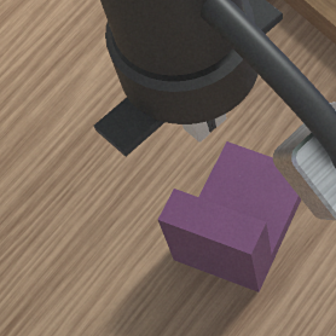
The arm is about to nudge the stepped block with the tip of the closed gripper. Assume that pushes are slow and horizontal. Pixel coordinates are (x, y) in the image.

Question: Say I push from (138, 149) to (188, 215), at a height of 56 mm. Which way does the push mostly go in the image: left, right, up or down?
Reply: down

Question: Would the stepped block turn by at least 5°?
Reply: Yes.
